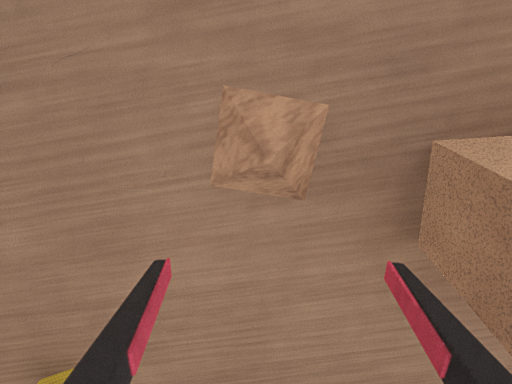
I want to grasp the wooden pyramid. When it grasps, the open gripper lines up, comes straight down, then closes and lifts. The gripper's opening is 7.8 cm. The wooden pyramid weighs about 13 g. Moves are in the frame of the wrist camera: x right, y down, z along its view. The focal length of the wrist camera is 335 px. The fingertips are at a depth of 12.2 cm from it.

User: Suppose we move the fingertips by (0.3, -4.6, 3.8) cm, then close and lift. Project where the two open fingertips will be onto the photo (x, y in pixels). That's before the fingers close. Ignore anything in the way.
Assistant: (196, 152) and (360, 155)

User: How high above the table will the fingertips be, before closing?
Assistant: 1.2 cm

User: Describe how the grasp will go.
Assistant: It slips out of the fingers as they lift.

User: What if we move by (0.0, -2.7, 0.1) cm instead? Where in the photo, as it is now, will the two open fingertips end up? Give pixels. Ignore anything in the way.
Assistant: (171, 191) and (384, 194)

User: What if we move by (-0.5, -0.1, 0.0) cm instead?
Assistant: (156, 263) and (370, 265)
